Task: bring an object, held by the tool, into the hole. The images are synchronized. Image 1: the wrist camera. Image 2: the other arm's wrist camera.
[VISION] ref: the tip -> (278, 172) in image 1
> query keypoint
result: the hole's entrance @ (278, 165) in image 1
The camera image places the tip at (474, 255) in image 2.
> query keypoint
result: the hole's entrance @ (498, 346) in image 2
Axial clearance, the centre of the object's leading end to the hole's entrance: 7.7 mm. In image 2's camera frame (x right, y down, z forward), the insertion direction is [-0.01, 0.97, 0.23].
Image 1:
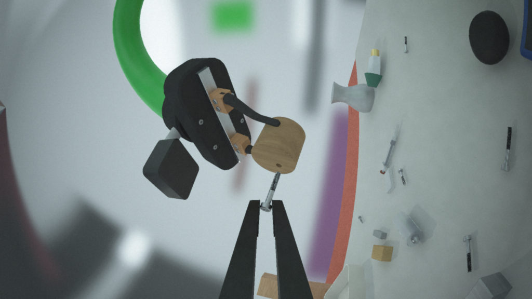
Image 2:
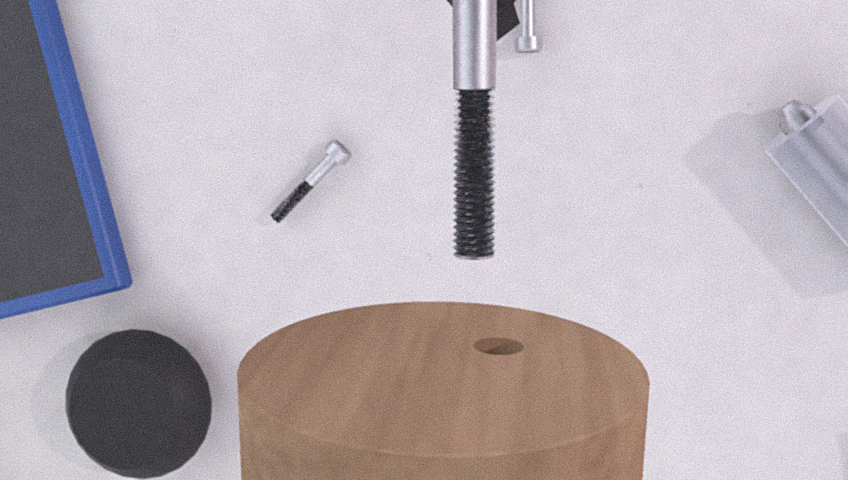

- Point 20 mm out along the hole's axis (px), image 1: (269, 188)
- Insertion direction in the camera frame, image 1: [0.36, -0.75, 0.55]
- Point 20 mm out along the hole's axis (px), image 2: (505, 126)
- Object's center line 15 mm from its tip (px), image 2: (474, 91)
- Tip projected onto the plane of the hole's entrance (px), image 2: (472, 335)
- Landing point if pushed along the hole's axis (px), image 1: (281, 164)

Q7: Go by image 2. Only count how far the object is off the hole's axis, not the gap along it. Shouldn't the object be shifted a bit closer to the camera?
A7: Yes

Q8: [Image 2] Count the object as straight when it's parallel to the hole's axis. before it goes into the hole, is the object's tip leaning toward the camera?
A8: yes

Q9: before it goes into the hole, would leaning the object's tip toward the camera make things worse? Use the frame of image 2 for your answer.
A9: yes

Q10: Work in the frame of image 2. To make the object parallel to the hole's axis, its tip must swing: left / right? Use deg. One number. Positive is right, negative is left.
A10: -1

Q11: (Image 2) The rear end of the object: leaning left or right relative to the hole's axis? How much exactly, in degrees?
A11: 1 deg left

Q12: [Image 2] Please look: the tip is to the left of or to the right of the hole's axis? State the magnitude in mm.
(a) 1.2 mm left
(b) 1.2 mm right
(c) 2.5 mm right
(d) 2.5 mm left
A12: d

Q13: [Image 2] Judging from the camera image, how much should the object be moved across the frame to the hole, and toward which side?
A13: 2.5 mm toward the right

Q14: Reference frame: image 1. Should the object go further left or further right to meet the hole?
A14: left

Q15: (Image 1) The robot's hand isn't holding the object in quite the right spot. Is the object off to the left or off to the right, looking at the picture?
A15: It's off to the right.

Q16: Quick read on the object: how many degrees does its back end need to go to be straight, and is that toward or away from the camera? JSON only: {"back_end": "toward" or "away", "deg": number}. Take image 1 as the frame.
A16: {"back_end": "away", "deg": 2}

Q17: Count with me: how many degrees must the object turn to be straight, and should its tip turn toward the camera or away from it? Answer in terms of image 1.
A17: 2 degrees, toward the camera.
